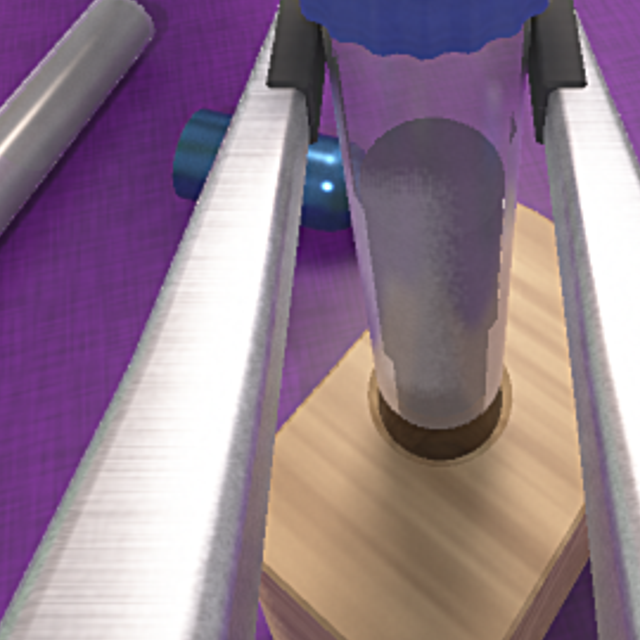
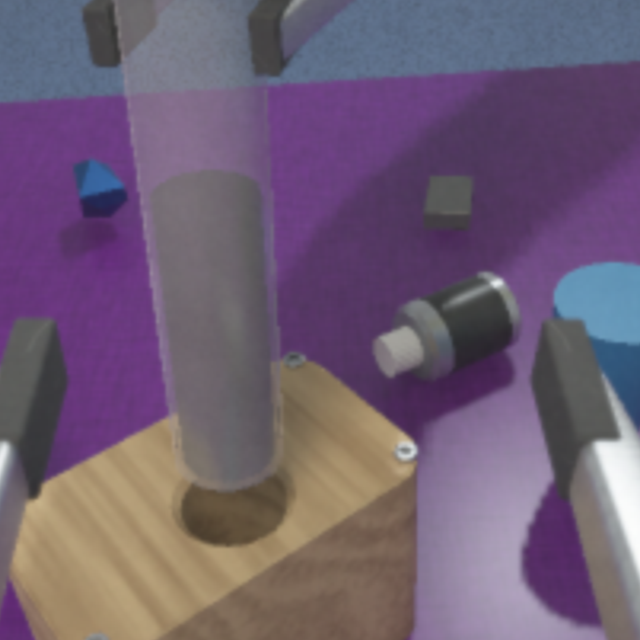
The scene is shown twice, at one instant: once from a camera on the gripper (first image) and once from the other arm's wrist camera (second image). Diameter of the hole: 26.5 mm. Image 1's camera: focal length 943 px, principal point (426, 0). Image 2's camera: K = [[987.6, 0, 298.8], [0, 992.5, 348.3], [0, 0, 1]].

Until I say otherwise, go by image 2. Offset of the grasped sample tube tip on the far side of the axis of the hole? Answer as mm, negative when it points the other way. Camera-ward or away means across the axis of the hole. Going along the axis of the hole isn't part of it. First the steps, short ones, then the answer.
Image 2: lower end at (229, 455), hole at (233, 497)
Image 1: lower end at (439, 365), hole at (440, 392)
Let g be the gap along the axis, d the offset away from image 2's camera, and s the offset to the right in image 2
s ≈ 0.7 mm
In image 2 it looks 9.7 mm out along the axis: 0.68 g + 0.74 d = 9.7
In image 1 it looks 5.0 mm out along the axis: 0.43 g - 0.8 d - 0.42 s = 5.0
Solving: g = 13.5 mm, d = 0.7 mm
Final answer: 0.7
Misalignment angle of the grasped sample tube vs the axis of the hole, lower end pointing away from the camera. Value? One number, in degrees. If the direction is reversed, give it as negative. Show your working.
Lower end at (229, 455)
50 mm back along its center line: (213, 272)
If it were straight, that would be at (201, 281)
The difference has a component of 7.7 px further from the camera
At about 2.82 px/mm, that's 7.7 / 2.82 = 2.7 mm
Its rear end leans asin(2.7 / 50) = 3° that way, so its lower end points nearer to the camera
Final answer: -3
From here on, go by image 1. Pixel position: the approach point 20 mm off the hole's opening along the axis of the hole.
(441, 344)
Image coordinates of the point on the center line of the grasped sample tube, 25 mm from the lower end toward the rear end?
(437, 308)
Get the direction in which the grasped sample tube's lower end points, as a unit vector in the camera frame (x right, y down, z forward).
[0.03, 0.69, 0.72]
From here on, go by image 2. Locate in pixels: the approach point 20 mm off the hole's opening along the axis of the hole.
(223, 438)
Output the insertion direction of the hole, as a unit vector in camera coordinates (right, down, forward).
[0.07, 0.77, 0.64]
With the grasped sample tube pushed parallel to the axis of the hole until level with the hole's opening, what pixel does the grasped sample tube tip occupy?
(236, 495)
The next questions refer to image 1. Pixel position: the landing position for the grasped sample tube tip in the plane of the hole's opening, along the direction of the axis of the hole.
(438, 396)
